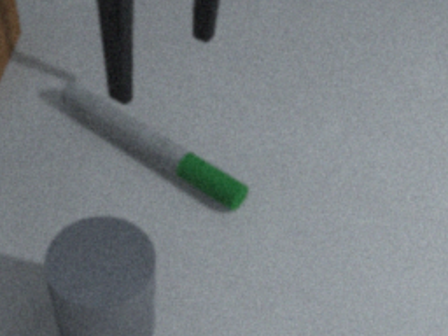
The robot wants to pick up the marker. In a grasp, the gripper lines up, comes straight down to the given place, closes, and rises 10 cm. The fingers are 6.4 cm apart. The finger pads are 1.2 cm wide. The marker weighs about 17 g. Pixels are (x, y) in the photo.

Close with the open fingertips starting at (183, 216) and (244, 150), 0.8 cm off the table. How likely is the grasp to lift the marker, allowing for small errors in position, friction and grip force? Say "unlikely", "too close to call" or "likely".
likely
